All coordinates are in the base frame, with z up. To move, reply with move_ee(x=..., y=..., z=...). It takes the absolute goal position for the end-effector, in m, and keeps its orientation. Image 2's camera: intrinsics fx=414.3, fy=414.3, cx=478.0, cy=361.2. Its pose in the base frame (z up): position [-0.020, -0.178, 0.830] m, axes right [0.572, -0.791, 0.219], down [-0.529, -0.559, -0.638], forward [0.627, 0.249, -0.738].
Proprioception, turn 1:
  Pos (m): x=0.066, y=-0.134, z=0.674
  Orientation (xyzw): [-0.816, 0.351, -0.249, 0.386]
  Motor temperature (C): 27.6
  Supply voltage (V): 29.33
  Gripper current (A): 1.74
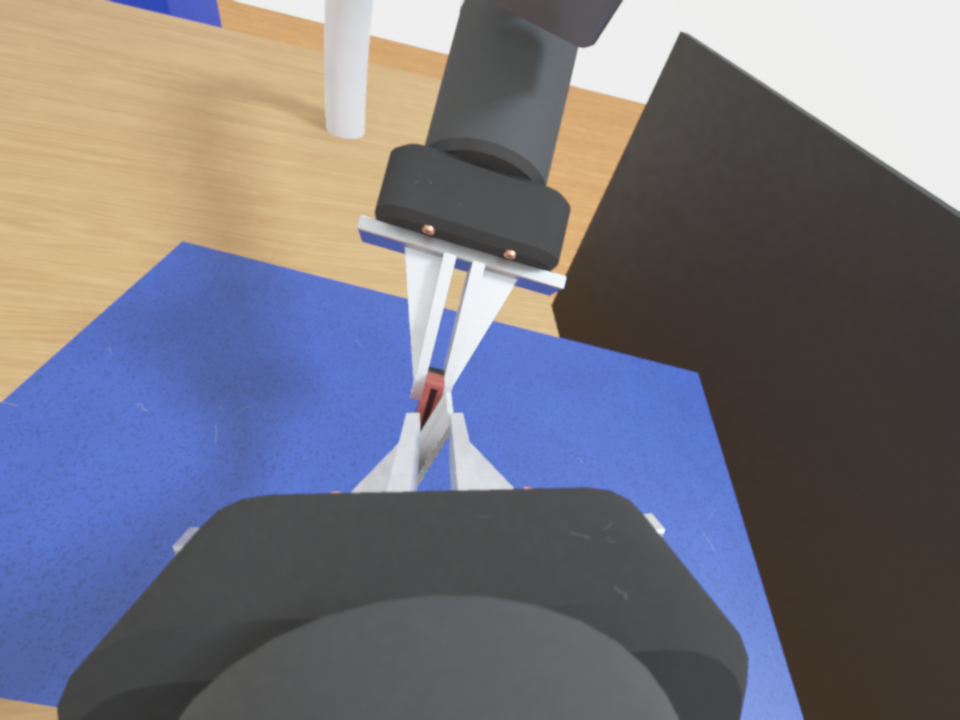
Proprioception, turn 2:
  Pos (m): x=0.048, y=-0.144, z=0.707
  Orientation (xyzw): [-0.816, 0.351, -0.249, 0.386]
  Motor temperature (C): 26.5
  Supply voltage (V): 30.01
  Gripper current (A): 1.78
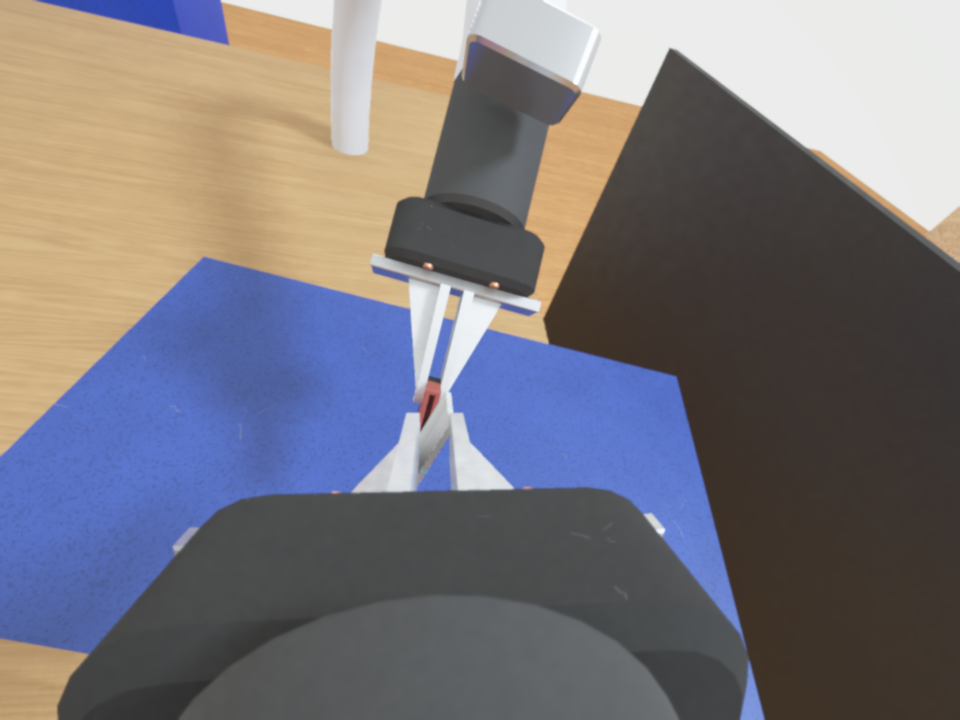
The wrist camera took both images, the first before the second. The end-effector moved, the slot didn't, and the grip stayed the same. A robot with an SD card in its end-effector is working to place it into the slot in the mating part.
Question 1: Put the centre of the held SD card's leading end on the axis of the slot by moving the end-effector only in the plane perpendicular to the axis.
move_ee(x=0.040, y=-0.149, z=0.693)

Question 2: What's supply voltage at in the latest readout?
30.01 V

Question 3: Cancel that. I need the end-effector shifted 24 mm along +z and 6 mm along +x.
move_ee(x=0.054, y=-0.144, z=0.731)
